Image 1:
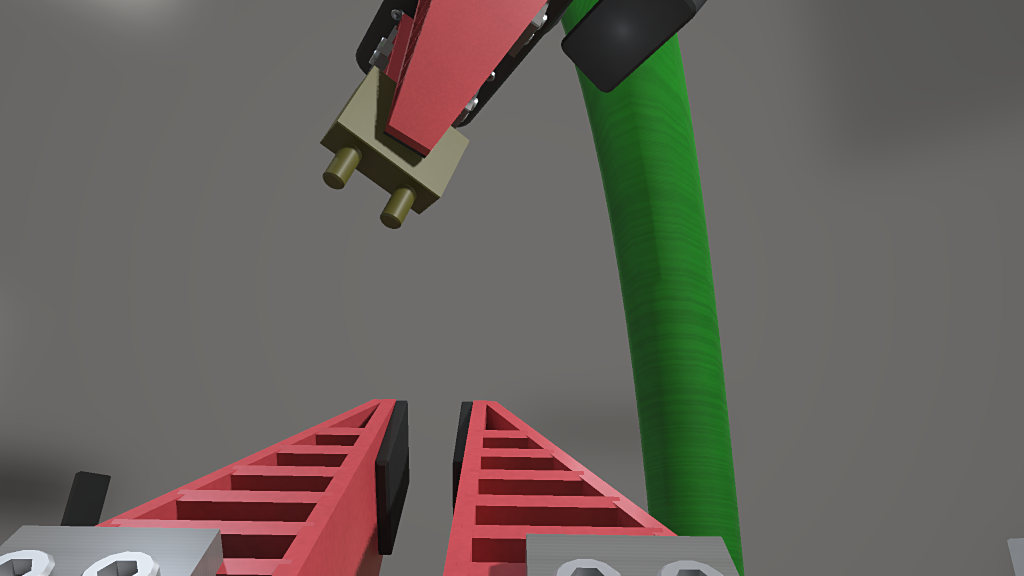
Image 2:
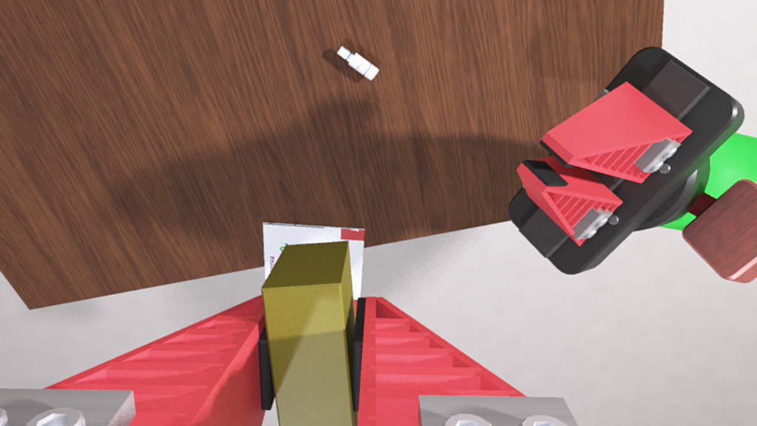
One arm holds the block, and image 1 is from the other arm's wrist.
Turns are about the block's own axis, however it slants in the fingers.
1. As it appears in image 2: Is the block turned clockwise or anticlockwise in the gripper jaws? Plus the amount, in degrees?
5° anticlockwise
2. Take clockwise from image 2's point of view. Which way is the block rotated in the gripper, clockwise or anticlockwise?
Anticlockwise
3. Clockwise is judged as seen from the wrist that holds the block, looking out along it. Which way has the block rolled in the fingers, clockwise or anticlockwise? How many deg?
5° anticlockwise
